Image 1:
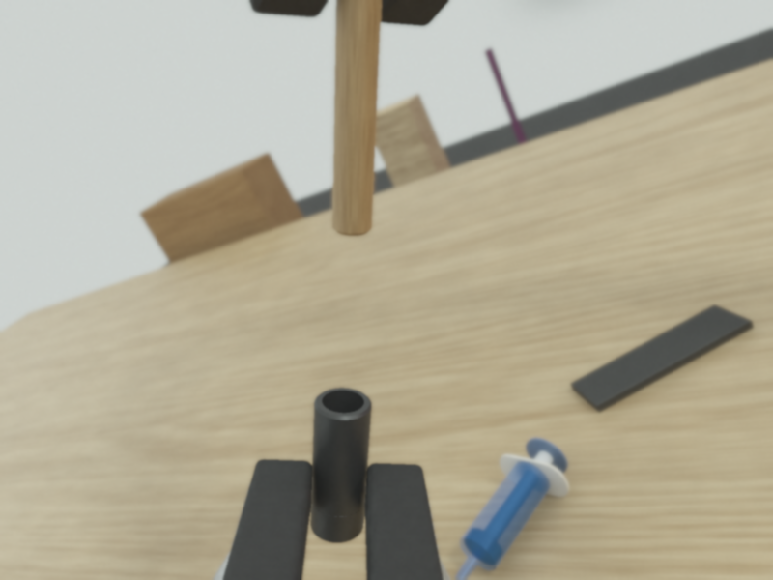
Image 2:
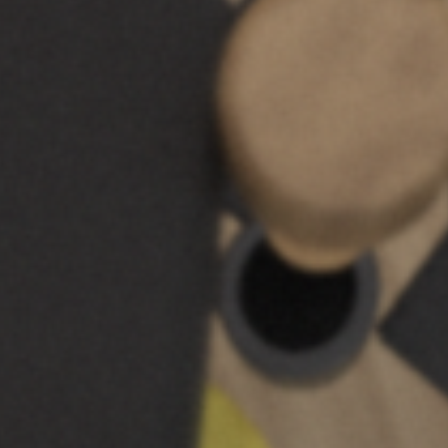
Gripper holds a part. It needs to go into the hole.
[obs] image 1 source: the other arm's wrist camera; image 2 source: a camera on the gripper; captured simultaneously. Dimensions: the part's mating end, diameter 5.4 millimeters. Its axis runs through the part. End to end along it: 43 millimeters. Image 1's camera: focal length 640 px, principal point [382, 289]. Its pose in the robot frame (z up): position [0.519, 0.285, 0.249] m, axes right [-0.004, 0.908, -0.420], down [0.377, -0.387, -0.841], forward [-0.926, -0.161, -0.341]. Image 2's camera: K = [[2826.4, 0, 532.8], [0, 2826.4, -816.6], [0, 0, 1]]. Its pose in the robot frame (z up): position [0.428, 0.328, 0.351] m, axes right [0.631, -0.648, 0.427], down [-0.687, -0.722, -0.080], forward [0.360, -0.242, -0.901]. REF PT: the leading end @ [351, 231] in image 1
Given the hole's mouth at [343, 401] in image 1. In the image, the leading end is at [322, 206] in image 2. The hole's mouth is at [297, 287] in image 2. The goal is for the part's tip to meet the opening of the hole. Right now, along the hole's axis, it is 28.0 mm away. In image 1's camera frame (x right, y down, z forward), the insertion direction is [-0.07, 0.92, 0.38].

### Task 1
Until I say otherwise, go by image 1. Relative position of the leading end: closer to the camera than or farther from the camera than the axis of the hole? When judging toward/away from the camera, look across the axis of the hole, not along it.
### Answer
closer
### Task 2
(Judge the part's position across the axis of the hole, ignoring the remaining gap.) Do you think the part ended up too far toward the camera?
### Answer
Yes
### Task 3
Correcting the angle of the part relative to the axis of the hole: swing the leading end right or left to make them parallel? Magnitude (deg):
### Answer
left, 1°
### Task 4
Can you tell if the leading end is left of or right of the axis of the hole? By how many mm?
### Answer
right, 0.1 mm
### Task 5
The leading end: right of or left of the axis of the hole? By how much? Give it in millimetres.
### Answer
right, 0.1 mm
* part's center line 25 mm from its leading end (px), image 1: [357, 31]
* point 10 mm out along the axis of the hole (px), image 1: [346, 343]
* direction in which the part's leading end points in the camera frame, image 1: [-0.05, 0.92, 0.39]
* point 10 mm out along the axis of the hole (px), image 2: [295, 275]
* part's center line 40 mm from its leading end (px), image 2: [348, 99]
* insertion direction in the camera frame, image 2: [-0.07, 0.42, 0.91]
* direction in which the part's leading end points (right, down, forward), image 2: [-0.09, 0.41, 0.91]
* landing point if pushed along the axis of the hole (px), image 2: [323, 251]
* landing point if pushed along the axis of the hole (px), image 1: [343, 409]
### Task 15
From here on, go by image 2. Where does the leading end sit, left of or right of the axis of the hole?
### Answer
right
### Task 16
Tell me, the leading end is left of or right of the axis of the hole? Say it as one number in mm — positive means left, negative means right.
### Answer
-1.3
